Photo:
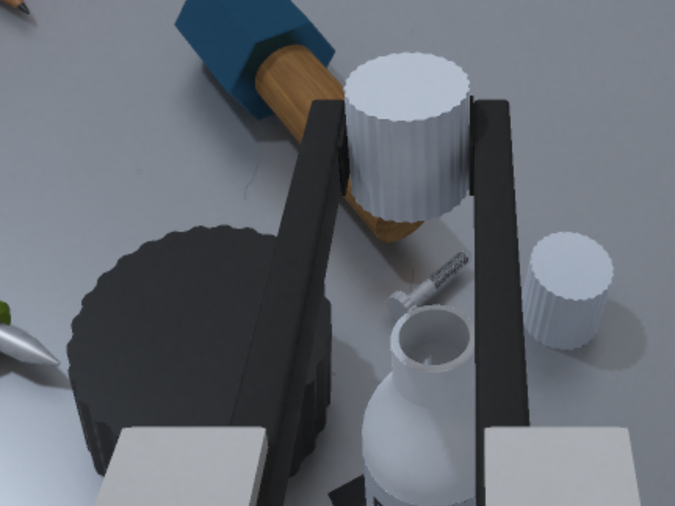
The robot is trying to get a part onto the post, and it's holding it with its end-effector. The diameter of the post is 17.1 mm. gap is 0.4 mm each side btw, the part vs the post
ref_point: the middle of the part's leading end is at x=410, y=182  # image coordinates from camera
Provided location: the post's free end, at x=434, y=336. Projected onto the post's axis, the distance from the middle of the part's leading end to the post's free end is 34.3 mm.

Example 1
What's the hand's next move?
Shift the part 0.4 cm right and 0.5 cm towards the camera. Then push it straight on.
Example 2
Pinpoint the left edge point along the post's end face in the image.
x=390, y=338
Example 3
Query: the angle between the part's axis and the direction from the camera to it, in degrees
51.3°
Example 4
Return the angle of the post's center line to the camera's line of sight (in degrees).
42.9°
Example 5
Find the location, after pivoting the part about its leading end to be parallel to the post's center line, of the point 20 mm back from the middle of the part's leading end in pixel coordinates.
x=407, y=91
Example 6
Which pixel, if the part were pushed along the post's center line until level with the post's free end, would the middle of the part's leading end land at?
x=415, y=319
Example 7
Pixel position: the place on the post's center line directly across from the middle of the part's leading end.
x=430, y=198
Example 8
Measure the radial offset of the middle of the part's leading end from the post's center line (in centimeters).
0.6 cm
